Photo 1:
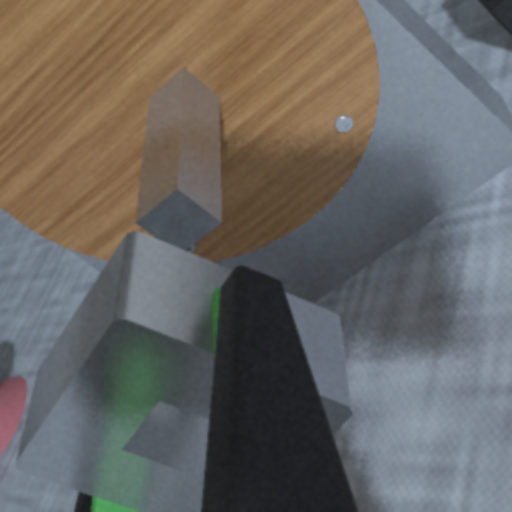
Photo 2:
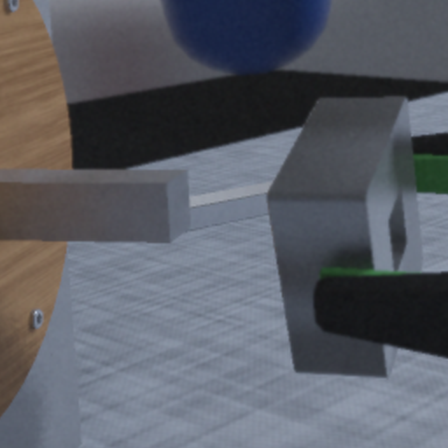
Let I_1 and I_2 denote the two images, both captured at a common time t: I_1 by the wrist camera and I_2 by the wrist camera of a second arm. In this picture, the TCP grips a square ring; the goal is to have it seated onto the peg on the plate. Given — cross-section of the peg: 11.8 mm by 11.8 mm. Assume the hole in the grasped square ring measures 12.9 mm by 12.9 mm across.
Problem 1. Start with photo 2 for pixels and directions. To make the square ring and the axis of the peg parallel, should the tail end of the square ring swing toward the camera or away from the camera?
Away
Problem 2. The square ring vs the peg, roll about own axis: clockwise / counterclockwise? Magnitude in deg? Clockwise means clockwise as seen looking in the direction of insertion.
Counterclockwise, 17°
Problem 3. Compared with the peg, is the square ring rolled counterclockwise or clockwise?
Counterclockwise
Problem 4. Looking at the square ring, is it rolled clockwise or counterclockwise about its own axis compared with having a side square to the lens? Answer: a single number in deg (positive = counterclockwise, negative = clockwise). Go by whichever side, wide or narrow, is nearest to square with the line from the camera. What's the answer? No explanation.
32
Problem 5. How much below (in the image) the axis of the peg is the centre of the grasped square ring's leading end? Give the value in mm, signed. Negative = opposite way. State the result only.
4
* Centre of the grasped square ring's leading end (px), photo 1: (184, 345)
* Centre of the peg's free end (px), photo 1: (178, 222)
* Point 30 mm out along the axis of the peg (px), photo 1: (172, 346)
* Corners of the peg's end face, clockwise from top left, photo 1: (135, 222), (177, 188), (221, 222), (179, 255)
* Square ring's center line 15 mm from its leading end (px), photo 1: (179, 425)
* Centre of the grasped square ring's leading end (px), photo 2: (307, 229)
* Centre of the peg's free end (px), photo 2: (179, 205)
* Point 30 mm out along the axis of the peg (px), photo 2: (328, 207)
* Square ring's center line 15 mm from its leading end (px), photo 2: (384, 231)
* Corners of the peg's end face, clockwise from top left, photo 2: (166, 183), (187, 169), (191, 226), (170, 243)
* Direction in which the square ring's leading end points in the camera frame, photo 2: [-0.97, 0.01, 0.24]
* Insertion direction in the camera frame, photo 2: [-0.98, 0.02, 0.21]
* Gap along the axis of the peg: 26 mm
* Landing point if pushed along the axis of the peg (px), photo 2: (177, 228)
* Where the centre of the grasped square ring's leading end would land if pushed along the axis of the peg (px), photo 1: (188, 238)
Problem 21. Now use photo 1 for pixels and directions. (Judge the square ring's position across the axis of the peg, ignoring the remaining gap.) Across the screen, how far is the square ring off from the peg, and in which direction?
2 mm to the right
